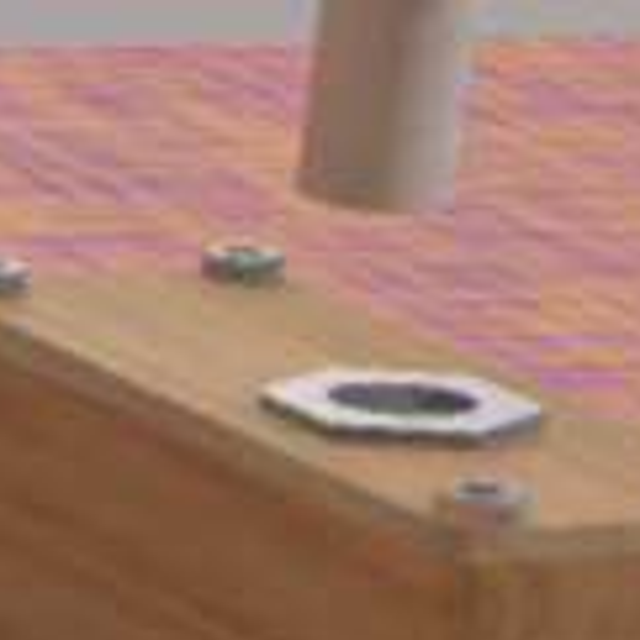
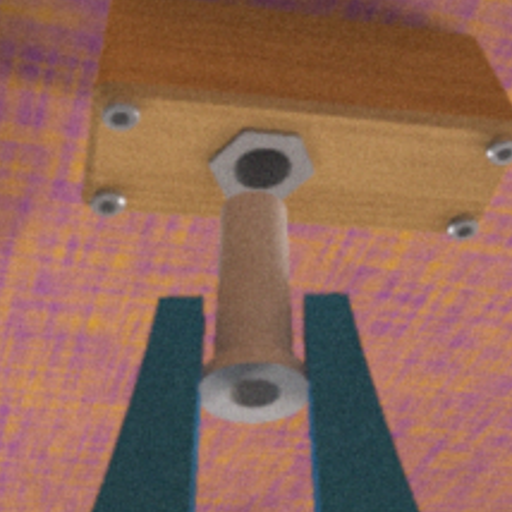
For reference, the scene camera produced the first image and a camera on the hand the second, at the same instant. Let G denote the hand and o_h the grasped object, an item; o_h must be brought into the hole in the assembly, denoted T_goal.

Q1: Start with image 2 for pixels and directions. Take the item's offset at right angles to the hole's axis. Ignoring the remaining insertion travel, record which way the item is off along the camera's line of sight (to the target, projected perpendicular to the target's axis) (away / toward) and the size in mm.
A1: Toward, 8.0 mm

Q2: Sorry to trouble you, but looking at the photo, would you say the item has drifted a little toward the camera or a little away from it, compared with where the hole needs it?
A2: toward

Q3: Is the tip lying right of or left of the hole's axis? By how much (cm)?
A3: 0.24 cm left

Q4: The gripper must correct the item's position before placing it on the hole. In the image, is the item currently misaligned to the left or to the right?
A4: To the left

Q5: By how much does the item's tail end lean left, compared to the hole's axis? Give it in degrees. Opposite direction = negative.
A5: 4

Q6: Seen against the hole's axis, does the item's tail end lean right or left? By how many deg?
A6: 4 deg left

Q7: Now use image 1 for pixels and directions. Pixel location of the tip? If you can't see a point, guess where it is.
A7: (371, 194)

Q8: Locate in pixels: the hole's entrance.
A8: (402, 399)

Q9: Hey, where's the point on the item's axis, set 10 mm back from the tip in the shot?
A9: (390, 62)

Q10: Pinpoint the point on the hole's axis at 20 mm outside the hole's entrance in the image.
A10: (427, 138)

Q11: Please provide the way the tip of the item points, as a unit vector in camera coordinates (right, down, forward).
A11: [-0.07, 0.91, 0.42]

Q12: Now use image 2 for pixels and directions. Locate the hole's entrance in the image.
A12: (262, 169)

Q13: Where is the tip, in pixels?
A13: (253, 213)

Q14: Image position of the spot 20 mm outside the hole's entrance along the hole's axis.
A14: (271, 256)

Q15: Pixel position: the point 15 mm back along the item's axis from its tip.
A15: (253, 293)

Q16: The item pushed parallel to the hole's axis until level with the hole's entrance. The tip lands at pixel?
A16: (247, 141)

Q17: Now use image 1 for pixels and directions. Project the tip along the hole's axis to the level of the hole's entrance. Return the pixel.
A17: (350, 417)
